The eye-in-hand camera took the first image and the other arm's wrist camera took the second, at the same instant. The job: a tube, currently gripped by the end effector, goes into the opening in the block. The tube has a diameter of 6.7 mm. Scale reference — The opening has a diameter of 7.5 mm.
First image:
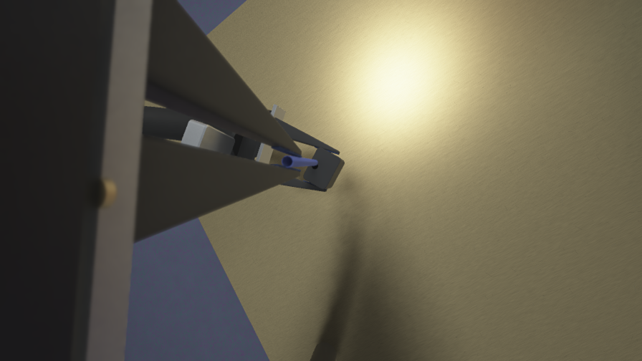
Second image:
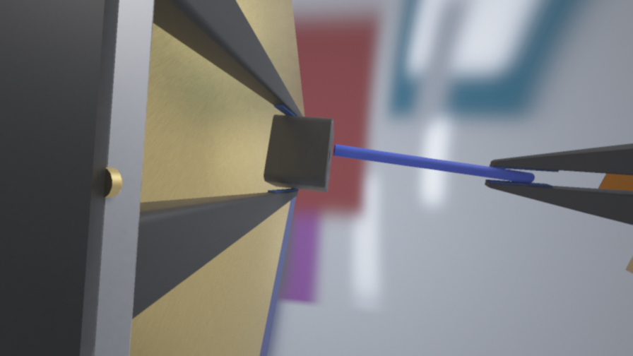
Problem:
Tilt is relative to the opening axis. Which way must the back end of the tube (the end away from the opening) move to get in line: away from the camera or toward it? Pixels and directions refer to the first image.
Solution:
Away from the camera

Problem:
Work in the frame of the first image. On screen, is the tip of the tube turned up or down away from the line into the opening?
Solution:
up

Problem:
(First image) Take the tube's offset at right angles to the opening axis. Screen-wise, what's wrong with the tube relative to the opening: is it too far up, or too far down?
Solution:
It's too far up on the screen.

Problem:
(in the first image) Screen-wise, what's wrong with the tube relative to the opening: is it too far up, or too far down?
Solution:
It's too far up on the screen.

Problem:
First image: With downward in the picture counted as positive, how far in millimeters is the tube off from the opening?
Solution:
-3.7 mm
